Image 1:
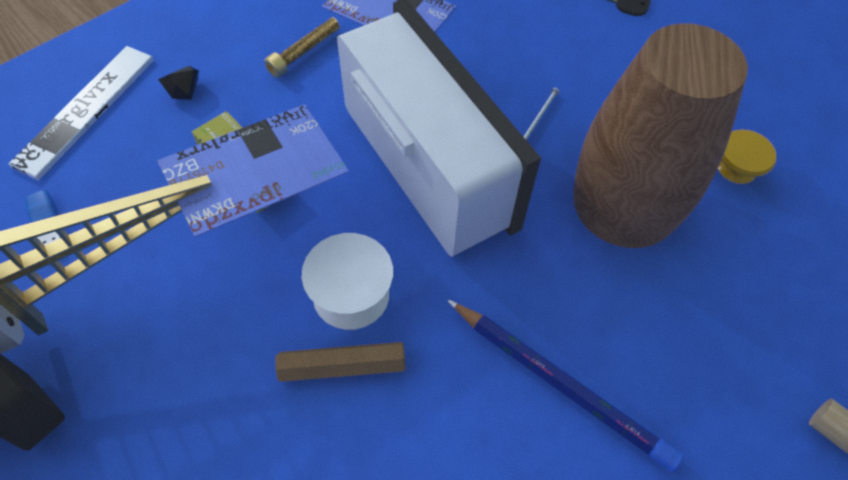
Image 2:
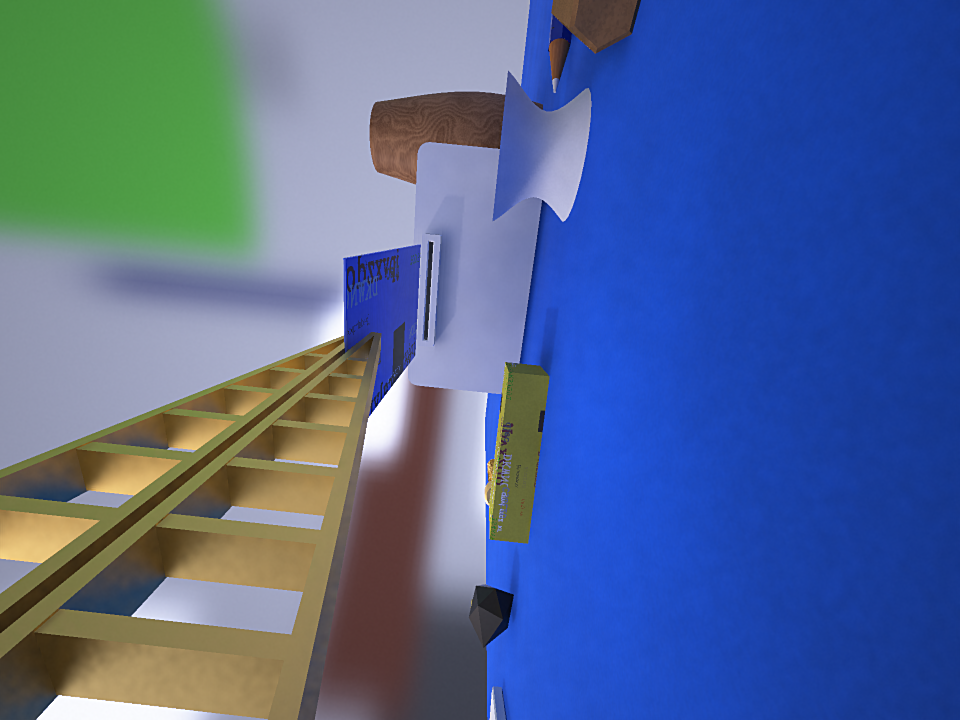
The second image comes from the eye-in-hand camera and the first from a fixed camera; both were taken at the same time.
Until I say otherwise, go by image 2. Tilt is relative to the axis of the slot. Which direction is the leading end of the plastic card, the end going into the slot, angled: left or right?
right
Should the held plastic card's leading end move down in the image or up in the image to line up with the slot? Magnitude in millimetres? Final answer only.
Down, 1 mm
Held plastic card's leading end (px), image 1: [326, 136]
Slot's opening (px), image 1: [377, 114]
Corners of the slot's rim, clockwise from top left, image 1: [354, 81], [401, 146], [401, 148], [354, 84]
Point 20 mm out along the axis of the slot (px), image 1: [345, 127]
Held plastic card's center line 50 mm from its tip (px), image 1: [241, 171]
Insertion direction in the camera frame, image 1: [0.86, -0.44, 0.27]
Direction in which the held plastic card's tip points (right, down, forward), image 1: [0.86, -0.41, 0.31]
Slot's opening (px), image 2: [428, 292]
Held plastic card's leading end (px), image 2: [417, 302]
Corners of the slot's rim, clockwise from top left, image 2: [429, 241], [433, 242], [427, 340], [423, 339]
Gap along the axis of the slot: 32 mm
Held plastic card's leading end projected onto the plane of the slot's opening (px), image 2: [427, 291]
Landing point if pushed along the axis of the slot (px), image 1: [377, 114]
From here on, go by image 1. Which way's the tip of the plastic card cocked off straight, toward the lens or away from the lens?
Away
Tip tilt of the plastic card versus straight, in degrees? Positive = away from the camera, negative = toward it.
+2°
